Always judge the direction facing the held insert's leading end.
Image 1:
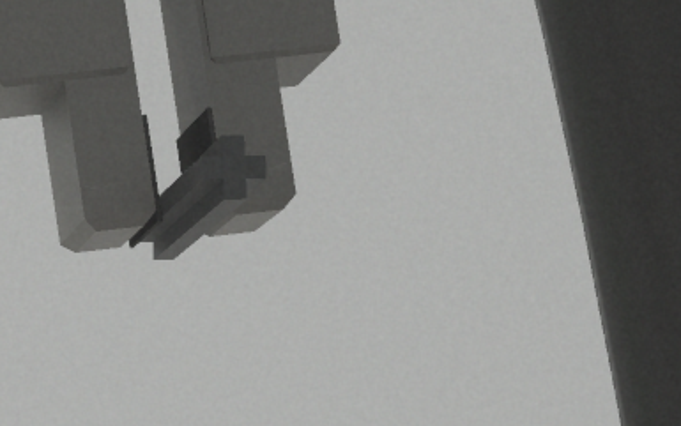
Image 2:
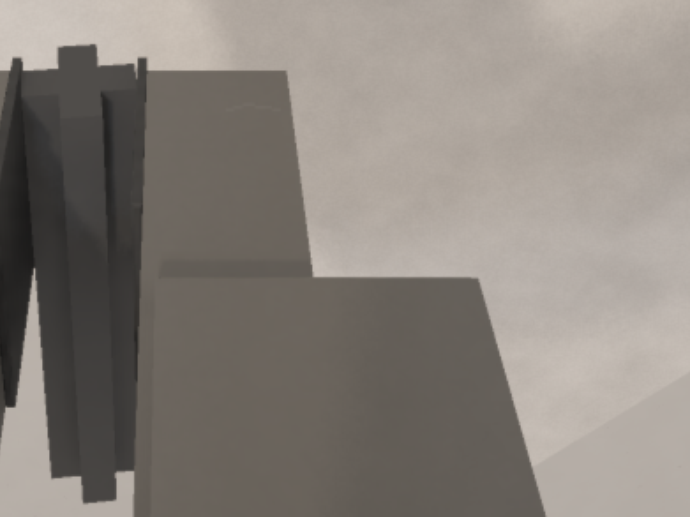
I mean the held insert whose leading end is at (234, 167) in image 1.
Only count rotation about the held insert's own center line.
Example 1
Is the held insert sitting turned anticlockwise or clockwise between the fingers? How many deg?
Clockwise, 6°
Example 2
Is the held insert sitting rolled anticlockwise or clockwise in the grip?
Clockwise
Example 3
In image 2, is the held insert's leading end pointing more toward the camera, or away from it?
Away
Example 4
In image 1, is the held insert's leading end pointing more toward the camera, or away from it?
Toward
